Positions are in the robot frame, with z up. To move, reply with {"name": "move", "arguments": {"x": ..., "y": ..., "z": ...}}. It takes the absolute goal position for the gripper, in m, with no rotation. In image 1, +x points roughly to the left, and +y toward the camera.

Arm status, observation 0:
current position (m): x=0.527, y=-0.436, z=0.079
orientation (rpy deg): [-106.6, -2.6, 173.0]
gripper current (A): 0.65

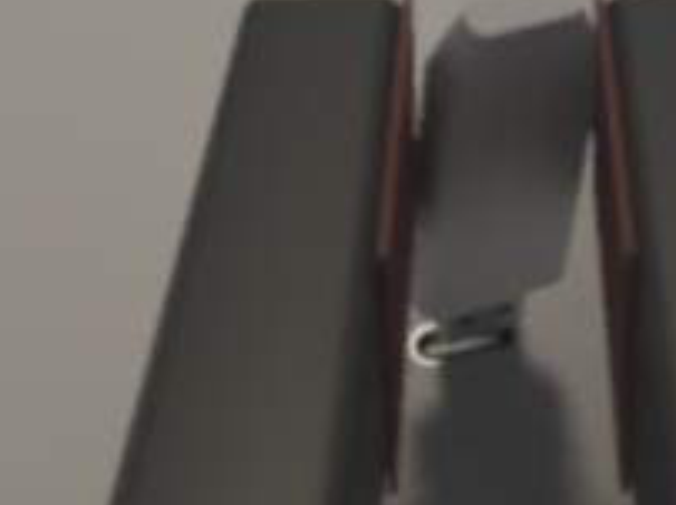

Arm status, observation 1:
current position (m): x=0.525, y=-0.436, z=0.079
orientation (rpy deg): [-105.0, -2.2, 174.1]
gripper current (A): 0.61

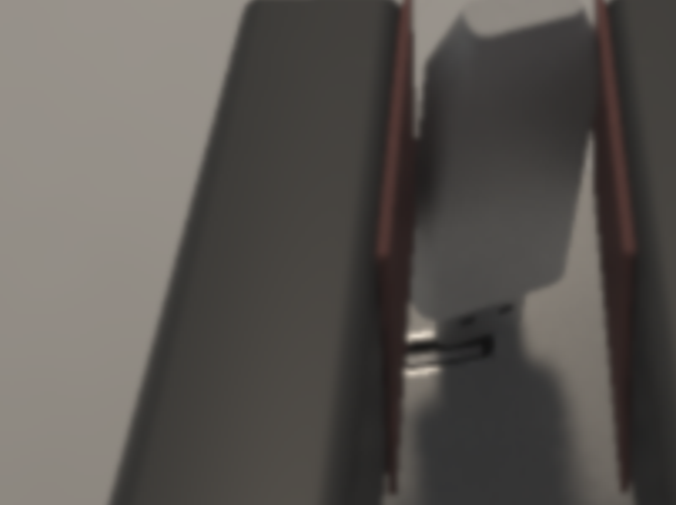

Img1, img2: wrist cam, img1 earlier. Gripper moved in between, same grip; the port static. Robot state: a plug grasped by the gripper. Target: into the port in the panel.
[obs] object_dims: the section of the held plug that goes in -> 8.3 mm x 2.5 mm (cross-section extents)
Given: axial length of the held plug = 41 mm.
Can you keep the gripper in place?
{"name": "move", "arguments": {"x": 0.525, "y": -0.436, "z": 0.079}}
